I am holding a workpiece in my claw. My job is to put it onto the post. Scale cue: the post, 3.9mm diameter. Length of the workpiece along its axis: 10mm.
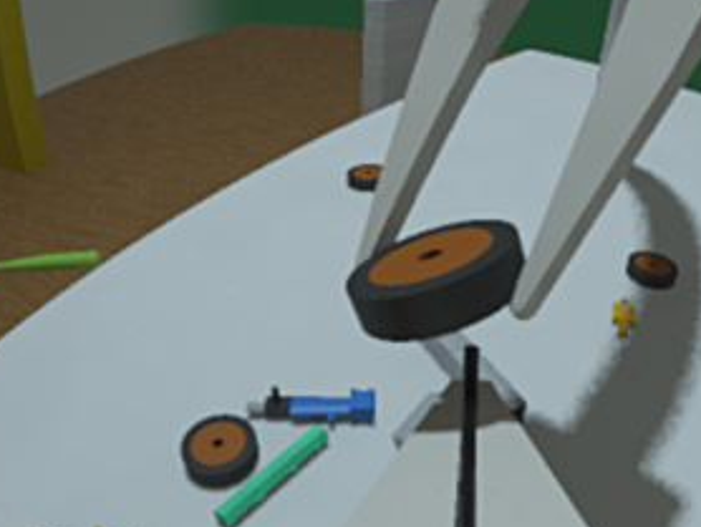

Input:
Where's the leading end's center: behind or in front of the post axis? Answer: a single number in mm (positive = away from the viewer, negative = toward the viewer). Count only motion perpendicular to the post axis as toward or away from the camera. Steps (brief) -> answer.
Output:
Leading end at (444, 297), post at (471, 347)
Gap along the axis ≈ 16.0 mm
Pushed straight on, it lands at (444, 366)
Its miss has a component of 18.9 px toward the viewer
Scale that way ≈ 1.83 px/mm
Offset = 18.9 / 1.83 = 10.3 mm
Final answer: -10.3
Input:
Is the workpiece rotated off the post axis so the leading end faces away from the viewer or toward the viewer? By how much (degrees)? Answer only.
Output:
5 degrees away
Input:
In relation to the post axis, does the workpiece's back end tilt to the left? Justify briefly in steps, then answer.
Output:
Leading end at (444, 297)
10 mm back along its center line: (430, 254)
If it were straight, that would be at (445, 251)
The difference has a component of 15.1 px to the left
At about 4.92 px/mm, that's 15.1 / 4.92 = 3.1 mm
Its back end leans asin(3.1 / 10) = 18° that way, so its leading end points to the right
Final answer: yes
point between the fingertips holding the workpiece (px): (434, 295)
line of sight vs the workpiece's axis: 68 degrees
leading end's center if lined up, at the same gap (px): (473, 282)
